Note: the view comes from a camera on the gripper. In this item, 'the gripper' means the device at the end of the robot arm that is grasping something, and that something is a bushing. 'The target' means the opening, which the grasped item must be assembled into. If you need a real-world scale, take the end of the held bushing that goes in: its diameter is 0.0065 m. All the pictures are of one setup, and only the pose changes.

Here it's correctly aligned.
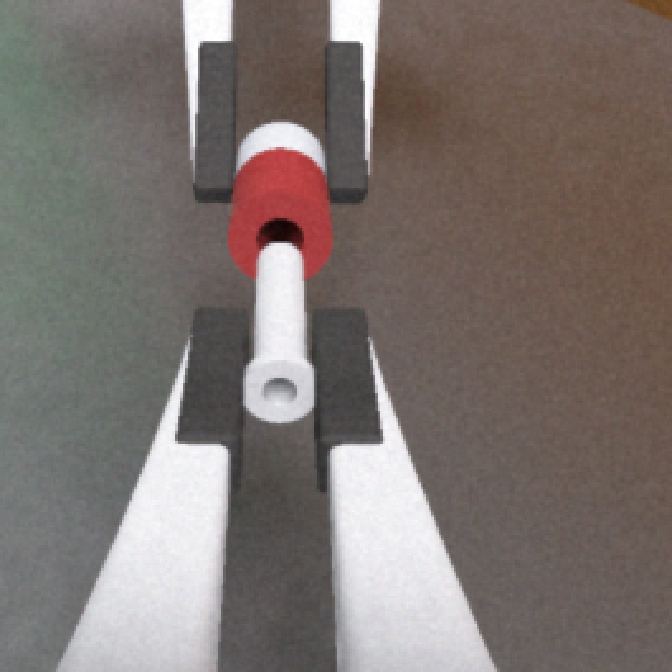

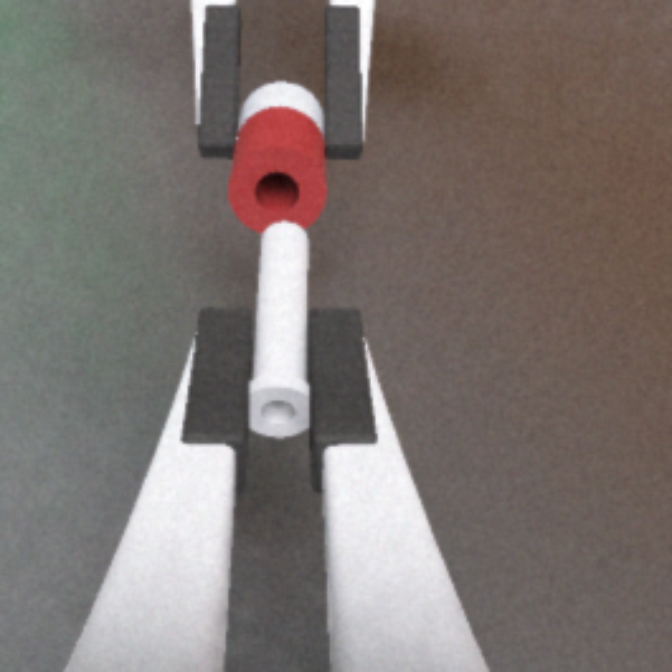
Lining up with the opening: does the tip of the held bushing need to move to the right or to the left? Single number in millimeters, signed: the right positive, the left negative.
-1.5
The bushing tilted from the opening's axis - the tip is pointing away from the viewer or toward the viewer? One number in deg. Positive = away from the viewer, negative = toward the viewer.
-9.8
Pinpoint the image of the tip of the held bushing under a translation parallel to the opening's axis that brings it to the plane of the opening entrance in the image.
(287, 183)

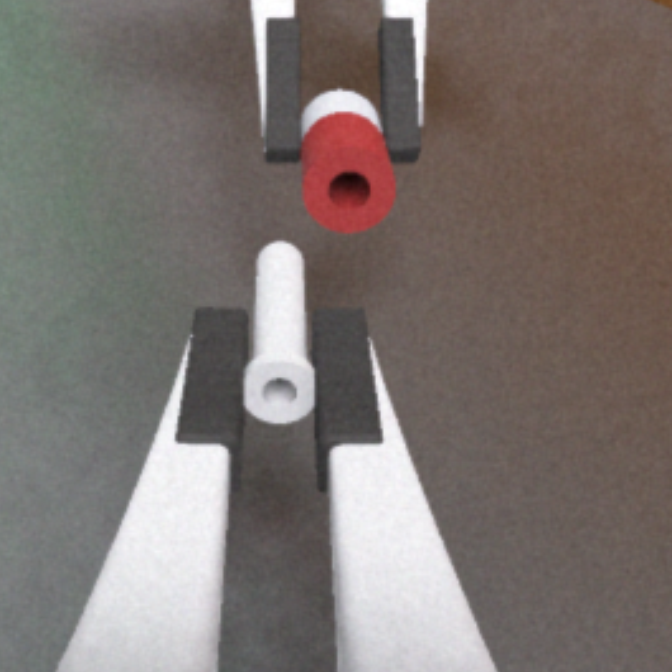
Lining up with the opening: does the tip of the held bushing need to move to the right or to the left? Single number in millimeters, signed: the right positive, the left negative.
11.5
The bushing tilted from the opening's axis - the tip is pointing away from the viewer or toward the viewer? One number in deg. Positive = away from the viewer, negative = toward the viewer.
0.0
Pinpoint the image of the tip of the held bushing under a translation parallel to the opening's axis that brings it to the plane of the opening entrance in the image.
(280, 188)

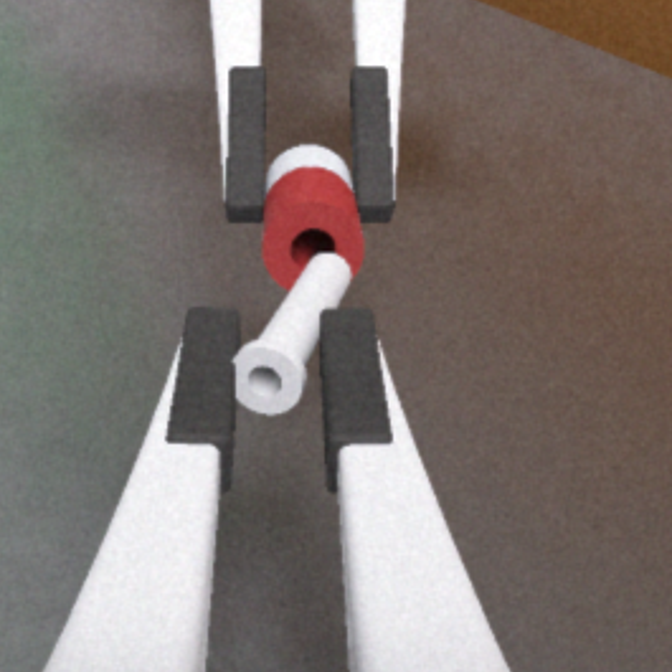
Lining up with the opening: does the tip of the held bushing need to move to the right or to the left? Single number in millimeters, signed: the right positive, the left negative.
-1.9
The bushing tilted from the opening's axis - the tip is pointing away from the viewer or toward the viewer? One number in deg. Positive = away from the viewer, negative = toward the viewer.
1.9
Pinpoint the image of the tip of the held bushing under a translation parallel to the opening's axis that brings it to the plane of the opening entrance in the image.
(325, 244)

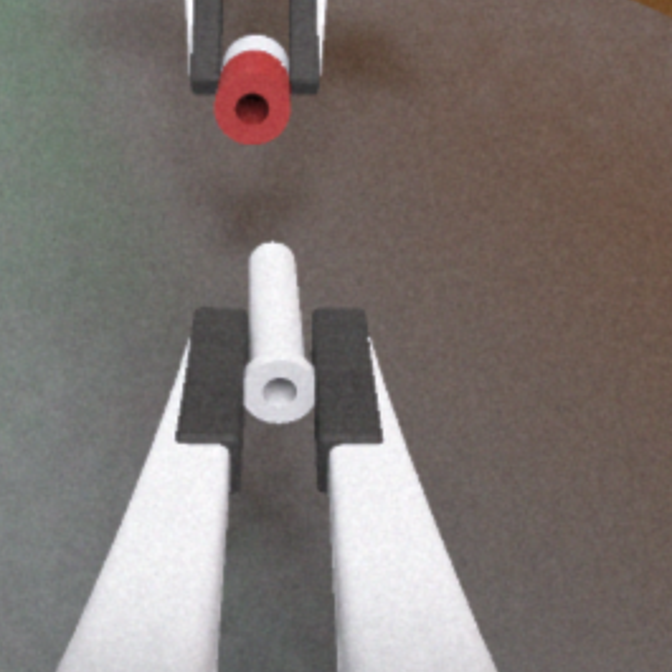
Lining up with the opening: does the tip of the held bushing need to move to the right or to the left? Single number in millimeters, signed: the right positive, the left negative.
-4.7
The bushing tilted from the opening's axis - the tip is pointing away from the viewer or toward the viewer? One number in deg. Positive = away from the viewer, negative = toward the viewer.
0.1
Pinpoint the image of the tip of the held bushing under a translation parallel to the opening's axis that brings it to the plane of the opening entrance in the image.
(275, 110)

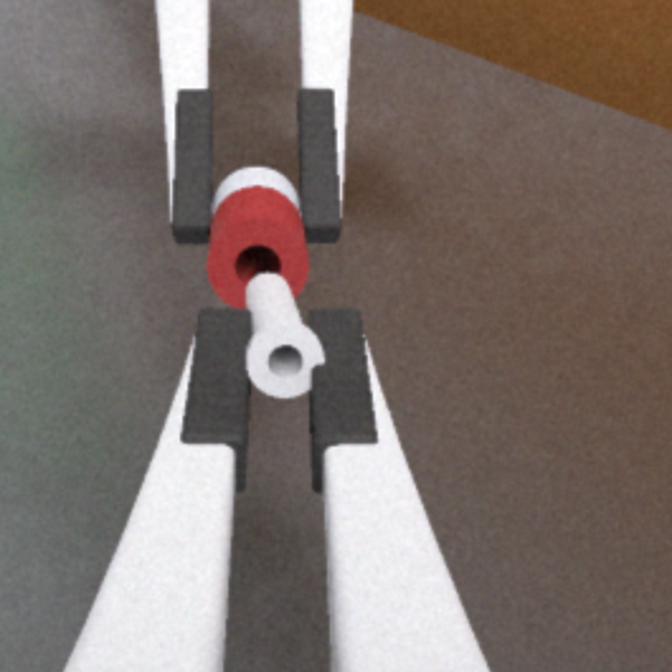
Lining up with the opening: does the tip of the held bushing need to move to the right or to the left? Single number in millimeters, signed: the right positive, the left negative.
-1.3
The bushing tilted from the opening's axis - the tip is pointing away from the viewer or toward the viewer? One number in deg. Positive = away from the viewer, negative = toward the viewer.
8.0
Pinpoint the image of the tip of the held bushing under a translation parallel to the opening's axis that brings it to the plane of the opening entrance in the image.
(266, 269)
